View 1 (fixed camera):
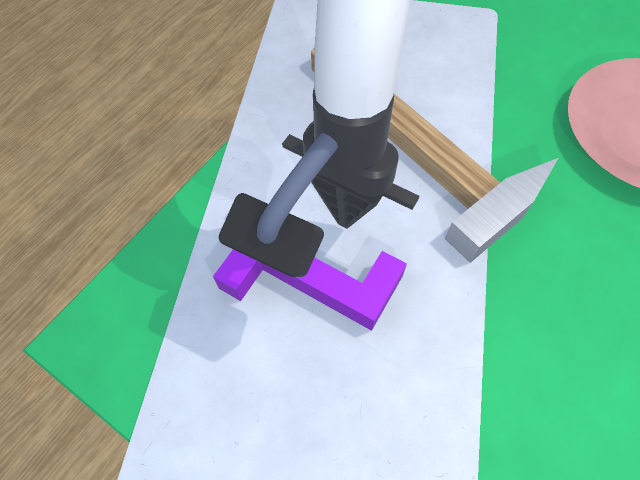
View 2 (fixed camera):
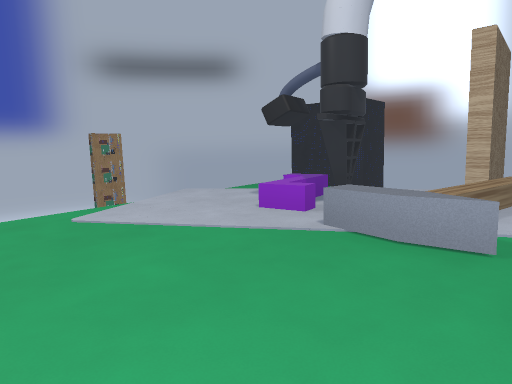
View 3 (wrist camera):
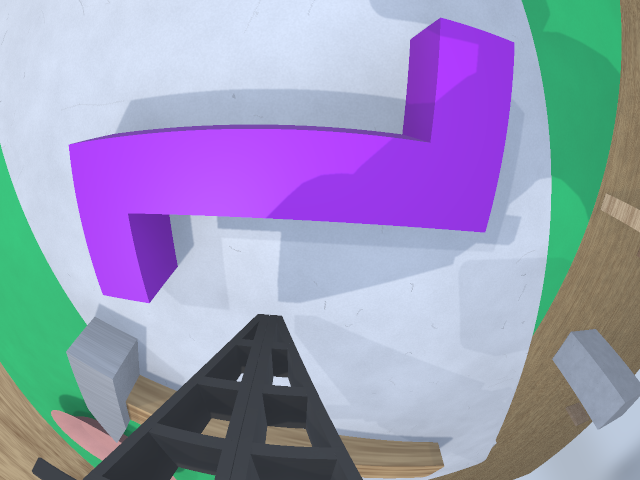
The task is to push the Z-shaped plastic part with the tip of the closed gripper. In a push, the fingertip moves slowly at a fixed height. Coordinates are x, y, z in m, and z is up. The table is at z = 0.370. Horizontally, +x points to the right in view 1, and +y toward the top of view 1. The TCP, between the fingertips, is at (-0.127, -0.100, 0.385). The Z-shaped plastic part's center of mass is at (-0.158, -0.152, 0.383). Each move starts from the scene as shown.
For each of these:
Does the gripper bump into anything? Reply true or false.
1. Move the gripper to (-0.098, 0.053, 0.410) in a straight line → false
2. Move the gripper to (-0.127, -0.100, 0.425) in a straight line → false
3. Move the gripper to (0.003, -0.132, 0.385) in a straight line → true
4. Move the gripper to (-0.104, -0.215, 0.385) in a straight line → true
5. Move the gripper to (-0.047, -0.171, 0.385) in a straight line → true
